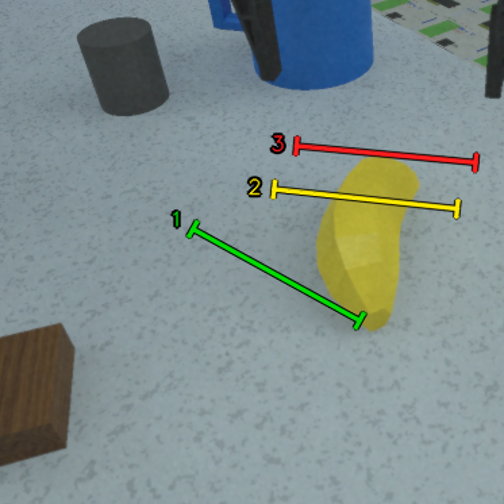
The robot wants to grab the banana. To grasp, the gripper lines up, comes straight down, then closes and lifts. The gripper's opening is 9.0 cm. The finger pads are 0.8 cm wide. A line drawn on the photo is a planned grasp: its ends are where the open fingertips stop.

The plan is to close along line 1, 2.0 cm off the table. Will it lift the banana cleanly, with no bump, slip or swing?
No.
